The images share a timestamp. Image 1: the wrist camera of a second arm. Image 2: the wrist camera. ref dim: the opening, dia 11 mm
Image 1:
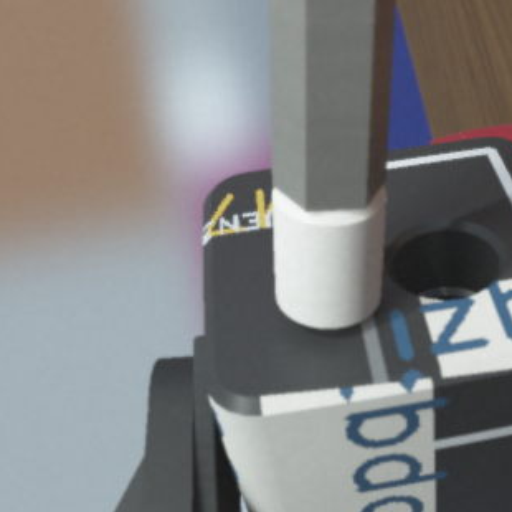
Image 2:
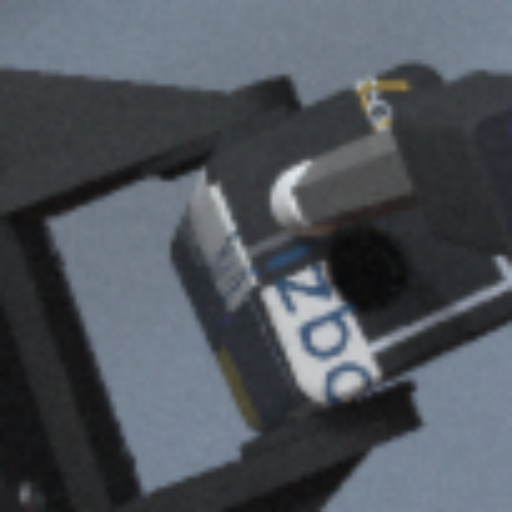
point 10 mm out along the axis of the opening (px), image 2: [381, 261]
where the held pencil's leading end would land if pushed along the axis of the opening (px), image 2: [304, 202]
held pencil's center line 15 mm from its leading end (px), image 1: [329, 166]
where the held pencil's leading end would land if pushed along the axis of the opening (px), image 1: [329, 306]
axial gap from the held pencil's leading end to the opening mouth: 0.6 mm
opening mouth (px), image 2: [369, 271]

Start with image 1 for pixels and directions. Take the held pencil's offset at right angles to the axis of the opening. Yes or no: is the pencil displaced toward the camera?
Yes

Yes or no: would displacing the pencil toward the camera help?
No

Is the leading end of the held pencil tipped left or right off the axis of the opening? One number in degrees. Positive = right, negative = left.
-6

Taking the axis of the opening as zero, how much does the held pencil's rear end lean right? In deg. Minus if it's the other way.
6
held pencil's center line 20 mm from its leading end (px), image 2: [337, 190]
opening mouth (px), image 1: [446, 257]
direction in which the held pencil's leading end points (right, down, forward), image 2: [-0.20, 0.16, 0.97]

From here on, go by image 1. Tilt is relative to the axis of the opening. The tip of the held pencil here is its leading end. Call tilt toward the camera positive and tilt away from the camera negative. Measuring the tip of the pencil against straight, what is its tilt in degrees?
+3°

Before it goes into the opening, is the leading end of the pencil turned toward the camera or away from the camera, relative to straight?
toward
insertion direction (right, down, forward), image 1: [0.07, 0.79, 0.60]
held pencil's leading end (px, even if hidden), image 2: [304, 201]
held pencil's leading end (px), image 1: [328, 301]
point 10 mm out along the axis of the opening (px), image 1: [444, 176]

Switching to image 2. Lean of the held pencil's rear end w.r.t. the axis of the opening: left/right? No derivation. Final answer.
right

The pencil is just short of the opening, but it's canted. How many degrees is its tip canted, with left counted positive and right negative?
+5°
